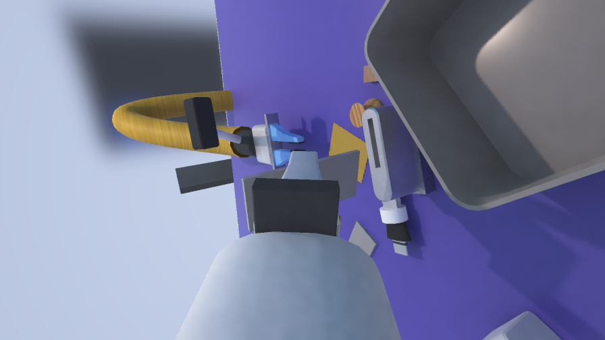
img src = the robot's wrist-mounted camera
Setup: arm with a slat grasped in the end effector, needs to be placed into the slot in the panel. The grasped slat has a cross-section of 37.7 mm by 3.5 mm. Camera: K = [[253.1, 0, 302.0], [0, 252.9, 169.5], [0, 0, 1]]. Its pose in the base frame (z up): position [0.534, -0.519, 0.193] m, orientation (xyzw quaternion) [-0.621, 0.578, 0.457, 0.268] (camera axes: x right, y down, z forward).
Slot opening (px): [373, 143]
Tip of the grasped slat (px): [356, 173]
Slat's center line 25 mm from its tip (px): [330, 181]
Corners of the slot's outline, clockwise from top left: [367, 119], [372, 117], [380, 167], [375, 167]
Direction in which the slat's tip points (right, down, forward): [0.86, -0.22, 0.45]
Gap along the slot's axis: 21.4 mm
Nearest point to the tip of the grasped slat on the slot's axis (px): [352, 147]
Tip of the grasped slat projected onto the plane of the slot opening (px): [377, 167]
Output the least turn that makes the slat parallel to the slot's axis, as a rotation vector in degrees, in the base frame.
[-1, 1, 0]
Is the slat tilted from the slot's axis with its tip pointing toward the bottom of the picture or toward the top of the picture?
Up
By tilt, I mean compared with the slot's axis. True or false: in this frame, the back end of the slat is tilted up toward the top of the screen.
False
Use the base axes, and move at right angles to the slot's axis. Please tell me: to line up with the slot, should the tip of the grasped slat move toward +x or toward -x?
+x
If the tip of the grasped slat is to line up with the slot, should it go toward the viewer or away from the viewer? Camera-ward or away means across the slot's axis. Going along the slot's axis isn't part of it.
Toward
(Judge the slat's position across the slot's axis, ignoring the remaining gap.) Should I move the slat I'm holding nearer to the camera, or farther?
I should move it nearer.
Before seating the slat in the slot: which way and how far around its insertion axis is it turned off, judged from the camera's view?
clockwise 23°
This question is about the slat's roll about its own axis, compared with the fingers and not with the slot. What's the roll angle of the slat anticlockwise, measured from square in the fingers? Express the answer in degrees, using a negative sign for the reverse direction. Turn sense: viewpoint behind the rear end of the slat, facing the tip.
0
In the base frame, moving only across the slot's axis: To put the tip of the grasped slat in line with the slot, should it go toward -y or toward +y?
+y
